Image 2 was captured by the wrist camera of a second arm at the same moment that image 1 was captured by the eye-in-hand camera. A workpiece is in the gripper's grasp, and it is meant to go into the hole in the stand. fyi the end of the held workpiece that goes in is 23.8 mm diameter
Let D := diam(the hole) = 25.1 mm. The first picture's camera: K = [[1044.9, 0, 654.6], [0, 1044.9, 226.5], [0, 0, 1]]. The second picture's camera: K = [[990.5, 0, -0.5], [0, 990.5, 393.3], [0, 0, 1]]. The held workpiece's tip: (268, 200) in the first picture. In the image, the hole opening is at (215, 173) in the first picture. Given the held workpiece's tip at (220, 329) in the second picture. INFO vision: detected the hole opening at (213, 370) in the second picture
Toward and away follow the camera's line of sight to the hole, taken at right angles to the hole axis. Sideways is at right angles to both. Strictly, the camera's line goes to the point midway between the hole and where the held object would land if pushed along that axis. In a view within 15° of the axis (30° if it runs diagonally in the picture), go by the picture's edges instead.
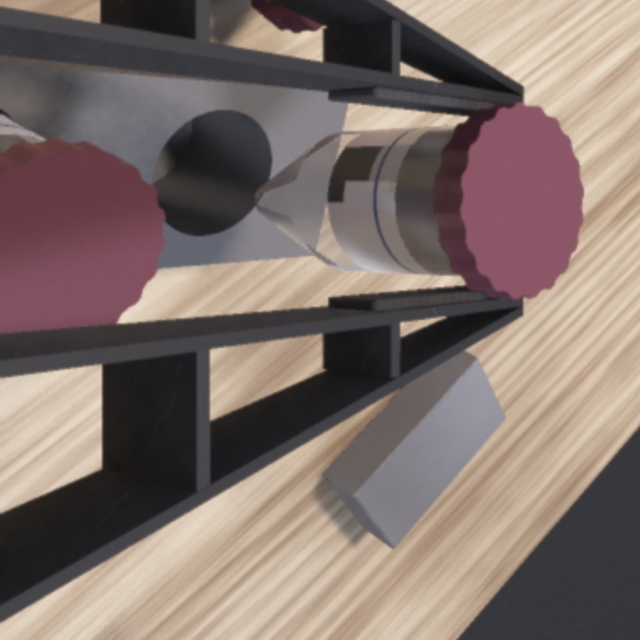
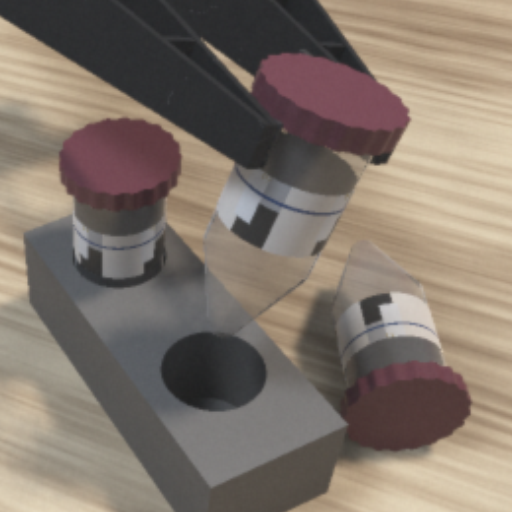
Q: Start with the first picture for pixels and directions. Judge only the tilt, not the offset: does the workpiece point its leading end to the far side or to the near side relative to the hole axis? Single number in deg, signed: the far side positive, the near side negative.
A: 9
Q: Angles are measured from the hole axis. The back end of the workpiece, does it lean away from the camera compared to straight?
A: No
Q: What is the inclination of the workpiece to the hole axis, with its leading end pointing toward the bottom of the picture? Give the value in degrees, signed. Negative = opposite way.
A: 18
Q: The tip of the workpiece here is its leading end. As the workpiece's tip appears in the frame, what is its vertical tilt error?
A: Tip tilted down
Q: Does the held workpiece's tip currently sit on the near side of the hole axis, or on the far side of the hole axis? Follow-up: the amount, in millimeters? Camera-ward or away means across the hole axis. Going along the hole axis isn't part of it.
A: far side, 0.5 mm
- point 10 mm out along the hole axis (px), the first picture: (248, 191)
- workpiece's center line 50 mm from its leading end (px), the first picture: (479, 201)
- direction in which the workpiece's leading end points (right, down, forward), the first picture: [-0.85, -0.01, 0.52]
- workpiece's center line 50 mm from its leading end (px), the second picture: (313, 134)
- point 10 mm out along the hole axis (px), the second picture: (216, 342)
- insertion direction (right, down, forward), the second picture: [0.09, 0.62, 0.78]
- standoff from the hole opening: 15.1 mm
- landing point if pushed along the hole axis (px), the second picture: (214, 371)
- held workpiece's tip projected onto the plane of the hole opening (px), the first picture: (217, 173)
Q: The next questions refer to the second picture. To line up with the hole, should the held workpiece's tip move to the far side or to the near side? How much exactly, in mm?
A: far side, 0.4 mm
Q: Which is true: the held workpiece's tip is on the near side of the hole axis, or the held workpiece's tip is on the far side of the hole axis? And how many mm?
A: near side, 0.4 mm
